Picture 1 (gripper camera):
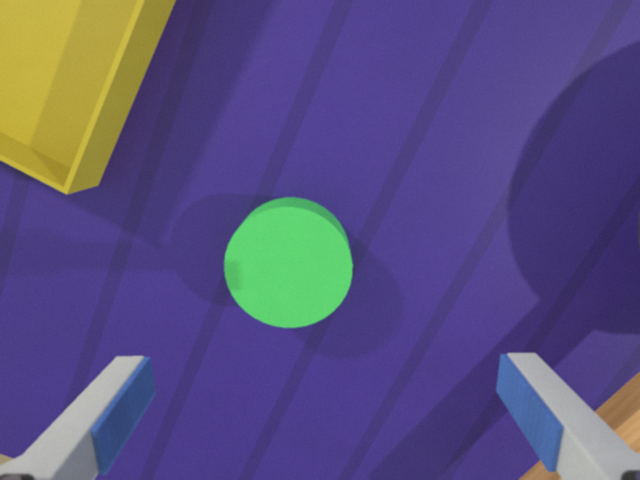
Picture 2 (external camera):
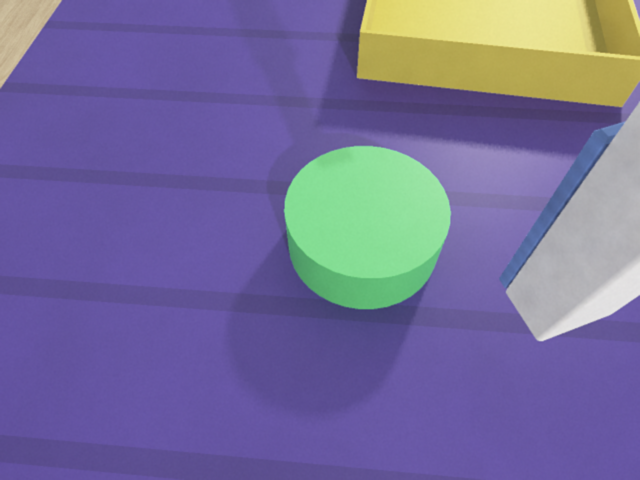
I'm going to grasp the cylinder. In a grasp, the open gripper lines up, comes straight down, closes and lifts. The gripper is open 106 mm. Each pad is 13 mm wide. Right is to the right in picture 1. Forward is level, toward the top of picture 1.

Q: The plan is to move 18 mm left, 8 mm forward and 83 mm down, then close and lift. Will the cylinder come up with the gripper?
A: Yes

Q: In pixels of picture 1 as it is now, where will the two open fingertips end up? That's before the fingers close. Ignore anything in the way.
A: (181, 262) and (394, 260)

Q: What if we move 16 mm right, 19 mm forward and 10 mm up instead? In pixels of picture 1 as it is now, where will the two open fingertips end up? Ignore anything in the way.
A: (190, 336) and (582, 333)

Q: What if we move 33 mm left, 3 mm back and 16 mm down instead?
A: (79, 355) and (383, 353)
